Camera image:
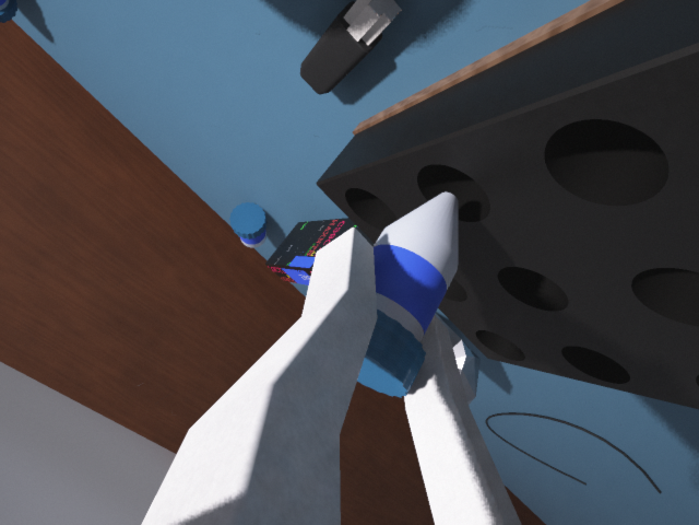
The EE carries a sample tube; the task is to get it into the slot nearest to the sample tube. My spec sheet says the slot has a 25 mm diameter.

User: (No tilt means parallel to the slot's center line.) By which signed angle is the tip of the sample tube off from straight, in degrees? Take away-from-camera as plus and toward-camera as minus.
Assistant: +6°
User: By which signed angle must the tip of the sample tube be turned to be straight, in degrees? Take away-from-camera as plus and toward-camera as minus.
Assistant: -6°
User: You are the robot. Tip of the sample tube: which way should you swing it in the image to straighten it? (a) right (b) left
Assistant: a
